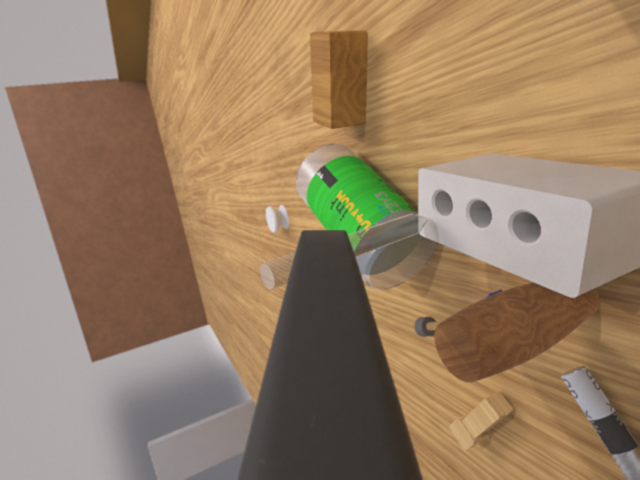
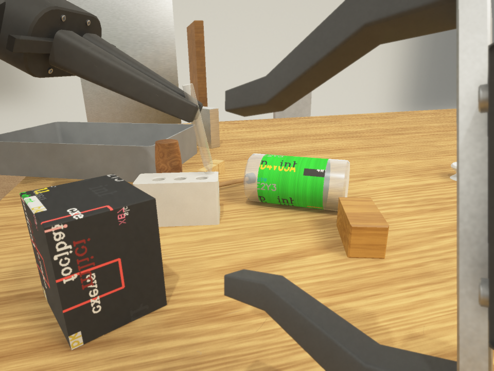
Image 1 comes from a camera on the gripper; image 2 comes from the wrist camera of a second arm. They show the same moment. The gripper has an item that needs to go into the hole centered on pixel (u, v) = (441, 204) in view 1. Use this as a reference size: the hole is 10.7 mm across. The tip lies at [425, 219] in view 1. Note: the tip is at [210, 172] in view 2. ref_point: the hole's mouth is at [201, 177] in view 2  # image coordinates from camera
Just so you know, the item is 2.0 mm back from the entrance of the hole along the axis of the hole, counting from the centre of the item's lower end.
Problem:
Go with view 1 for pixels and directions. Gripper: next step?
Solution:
Swing the item's tail end 2.5° toward the top of the picture and 10.9° away from the viewer, pivoting on its tip. Shift the item 5 mm toward the top of the picture and 10 mm toward the viewer. Then guide it straight in.
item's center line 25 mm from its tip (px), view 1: [385, 234]
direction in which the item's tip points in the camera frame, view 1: [0.79, -0.26, 0.55]
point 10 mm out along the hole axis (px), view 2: [200, 166]
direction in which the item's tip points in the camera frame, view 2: [0.20, 0.91, 0.37]
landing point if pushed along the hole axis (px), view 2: [210, 174]
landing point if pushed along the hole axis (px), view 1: [429, 218]
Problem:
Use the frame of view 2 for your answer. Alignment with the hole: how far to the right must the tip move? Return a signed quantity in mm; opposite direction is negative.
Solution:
-8
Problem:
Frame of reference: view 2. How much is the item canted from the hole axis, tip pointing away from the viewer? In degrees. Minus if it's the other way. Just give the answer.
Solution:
1.3
